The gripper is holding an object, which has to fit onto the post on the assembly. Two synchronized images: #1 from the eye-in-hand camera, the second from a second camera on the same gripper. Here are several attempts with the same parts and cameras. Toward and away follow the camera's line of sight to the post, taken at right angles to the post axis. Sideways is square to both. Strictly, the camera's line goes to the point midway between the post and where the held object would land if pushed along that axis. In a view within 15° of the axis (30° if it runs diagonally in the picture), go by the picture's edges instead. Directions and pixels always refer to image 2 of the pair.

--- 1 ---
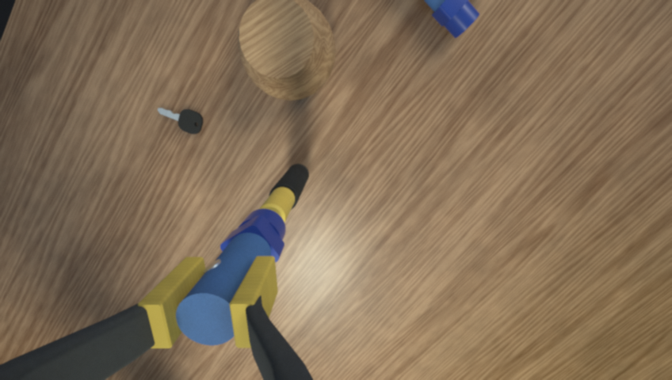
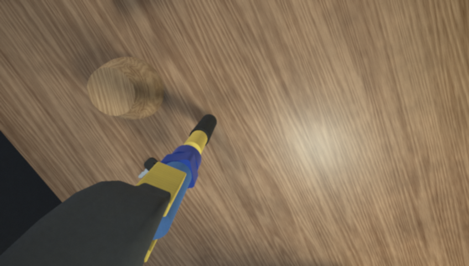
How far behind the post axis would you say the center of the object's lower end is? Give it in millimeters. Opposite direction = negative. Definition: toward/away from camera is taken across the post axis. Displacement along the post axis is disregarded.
-0.3
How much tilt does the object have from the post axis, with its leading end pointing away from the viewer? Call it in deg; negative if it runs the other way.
0
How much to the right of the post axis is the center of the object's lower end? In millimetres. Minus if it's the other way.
0.2
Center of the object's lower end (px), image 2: [186, 158]
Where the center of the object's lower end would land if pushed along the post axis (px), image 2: [190, 151]

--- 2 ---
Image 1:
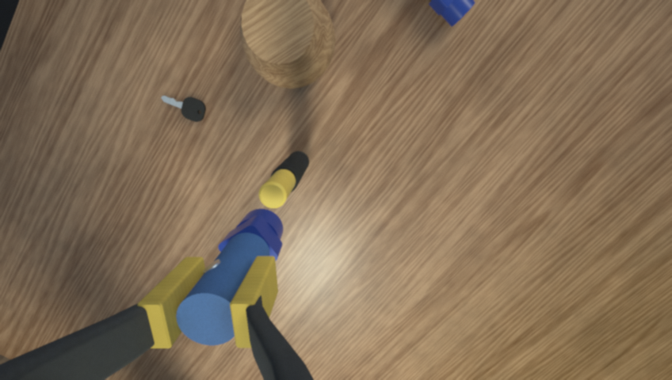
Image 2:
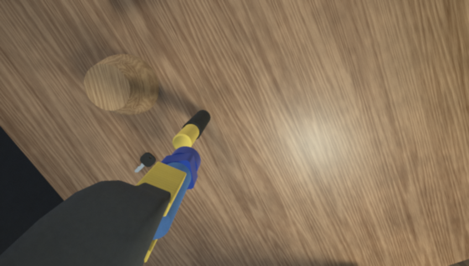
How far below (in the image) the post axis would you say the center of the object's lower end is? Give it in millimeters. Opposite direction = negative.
5.5
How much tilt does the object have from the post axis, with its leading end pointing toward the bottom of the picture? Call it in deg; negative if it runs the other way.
1
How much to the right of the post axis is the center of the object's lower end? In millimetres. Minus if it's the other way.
10.1
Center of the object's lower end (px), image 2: [186, 159]
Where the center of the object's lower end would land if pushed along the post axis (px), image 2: [192, 149]

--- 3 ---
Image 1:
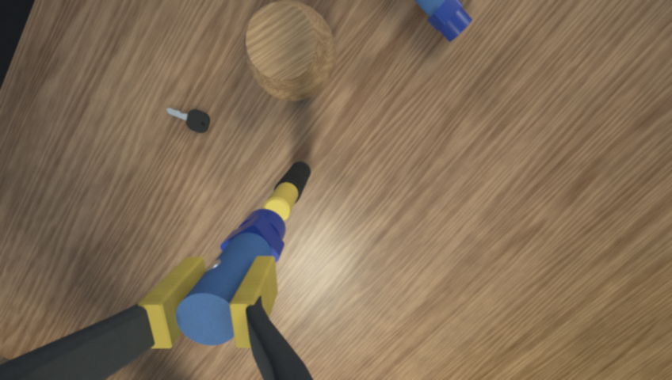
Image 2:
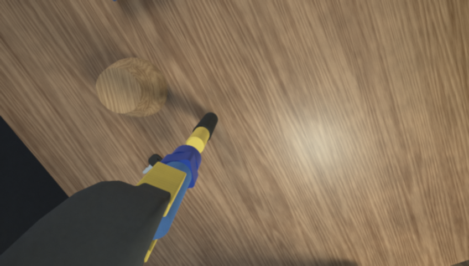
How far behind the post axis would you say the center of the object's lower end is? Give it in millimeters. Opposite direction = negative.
0.0
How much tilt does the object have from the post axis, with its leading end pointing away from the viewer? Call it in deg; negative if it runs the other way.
0
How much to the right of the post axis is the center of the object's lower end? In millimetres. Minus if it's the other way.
0.0
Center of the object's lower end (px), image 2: [186, 158]
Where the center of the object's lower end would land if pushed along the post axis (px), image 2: [194, 146]
